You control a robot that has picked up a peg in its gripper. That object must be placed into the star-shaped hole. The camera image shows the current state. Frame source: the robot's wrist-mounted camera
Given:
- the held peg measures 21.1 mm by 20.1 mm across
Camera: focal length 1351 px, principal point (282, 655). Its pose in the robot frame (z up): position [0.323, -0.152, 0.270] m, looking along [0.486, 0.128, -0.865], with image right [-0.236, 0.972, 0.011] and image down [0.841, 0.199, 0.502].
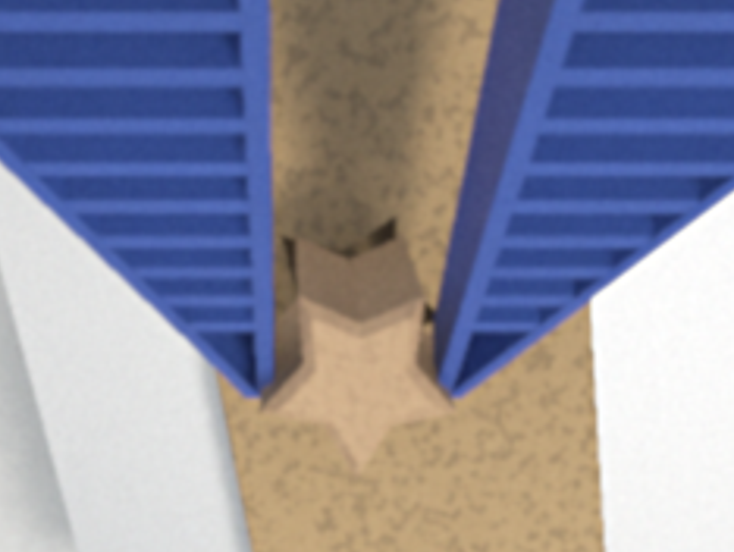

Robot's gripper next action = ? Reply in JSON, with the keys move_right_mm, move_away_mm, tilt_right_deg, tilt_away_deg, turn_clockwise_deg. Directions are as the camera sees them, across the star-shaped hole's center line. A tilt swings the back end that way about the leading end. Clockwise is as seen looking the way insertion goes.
{"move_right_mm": 0.4, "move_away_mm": 0.3, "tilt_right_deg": 1, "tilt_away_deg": 1, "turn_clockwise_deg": -10}
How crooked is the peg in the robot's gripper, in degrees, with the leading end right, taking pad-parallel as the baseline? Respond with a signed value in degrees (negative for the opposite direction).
0
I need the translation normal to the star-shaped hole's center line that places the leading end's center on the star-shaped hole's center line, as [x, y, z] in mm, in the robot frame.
[0.1, 0.4, 0.0]
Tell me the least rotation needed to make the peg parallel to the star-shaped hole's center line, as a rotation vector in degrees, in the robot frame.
[-1, 0, 0]
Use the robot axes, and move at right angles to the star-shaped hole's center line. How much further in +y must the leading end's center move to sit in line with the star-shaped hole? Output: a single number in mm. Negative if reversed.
0.4
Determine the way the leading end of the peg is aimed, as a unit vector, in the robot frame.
[0.01, 0.01, -1.00]
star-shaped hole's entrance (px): (350, 304)
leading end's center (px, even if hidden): (347, 307)
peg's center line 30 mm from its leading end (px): (359, 383)
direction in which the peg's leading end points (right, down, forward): [0.00, -0.49, 0.87]
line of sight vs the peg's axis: 15°
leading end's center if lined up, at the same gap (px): (350, 308)
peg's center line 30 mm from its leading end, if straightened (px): (362, 387)
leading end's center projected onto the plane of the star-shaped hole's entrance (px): (346, 302)
